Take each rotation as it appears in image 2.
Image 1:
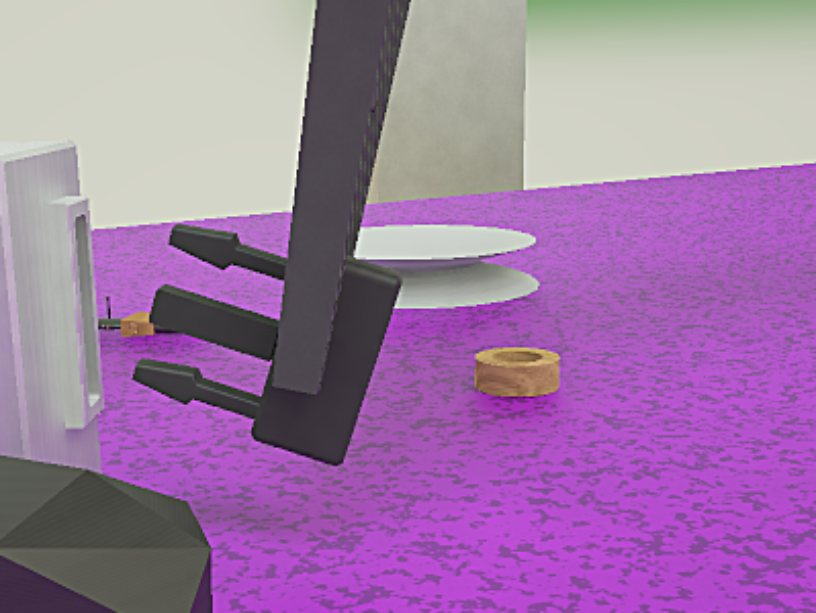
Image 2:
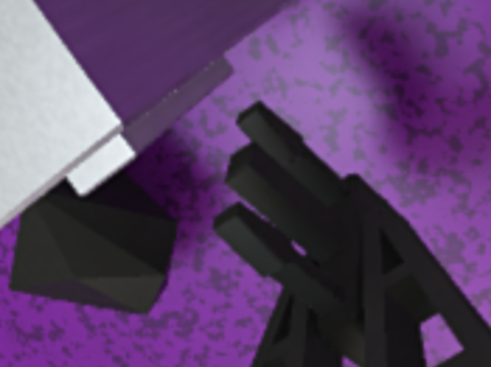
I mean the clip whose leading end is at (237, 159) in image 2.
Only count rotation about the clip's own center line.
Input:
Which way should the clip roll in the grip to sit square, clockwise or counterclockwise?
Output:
counterclockwise
